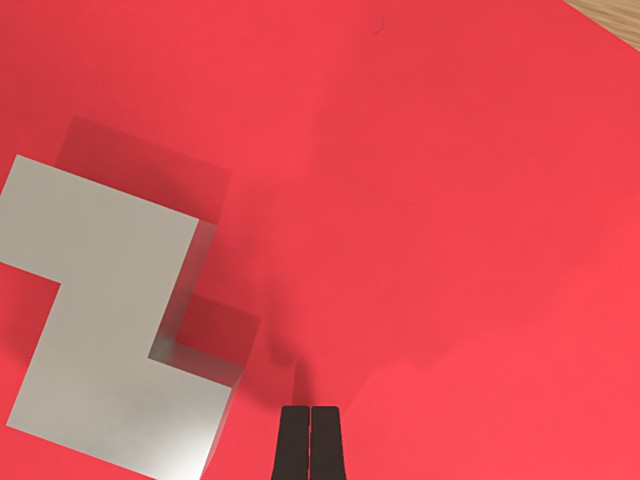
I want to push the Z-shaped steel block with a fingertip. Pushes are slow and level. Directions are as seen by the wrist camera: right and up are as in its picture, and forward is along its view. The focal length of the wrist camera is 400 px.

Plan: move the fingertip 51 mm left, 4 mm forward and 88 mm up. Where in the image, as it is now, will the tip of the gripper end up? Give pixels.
(147, 140)

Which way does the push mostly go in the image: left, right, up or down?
up

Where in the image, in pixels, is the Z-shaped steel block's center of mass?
(122, 315)

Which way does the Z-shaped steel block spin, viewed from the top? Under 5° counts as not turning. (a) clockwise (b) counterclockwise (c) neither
b
